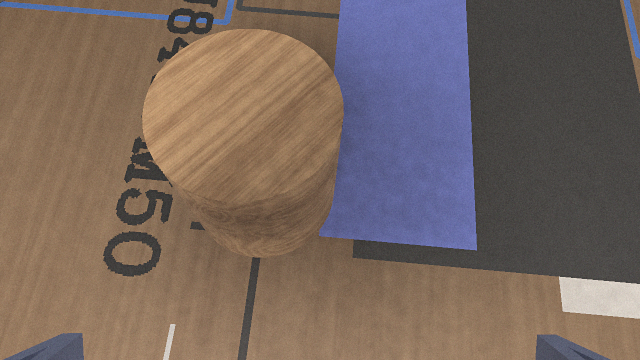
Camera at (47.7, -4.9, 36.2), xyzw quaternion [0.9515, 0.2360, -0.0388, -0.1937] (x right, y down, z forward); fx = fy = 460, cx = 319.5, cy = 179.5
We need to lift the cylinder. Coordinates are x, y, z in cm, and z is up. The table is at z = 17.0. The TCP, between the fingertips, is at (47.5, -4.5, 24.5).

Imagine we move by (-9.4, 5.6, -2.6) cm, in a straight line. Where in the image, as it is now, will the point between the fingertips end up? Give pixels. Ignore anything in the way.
(157, 84)

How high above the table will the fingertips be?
4.9 cm

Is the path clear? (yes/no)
no

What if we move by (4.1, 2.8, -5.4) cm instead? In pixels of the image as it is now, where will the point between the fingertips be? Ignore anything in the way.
(450, 339)

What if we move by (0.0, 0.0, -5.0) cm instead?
(311, 357)

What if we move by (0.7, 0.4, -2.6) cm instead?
(337, 354)

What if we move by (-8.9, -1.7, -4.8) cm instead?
(67, 277)
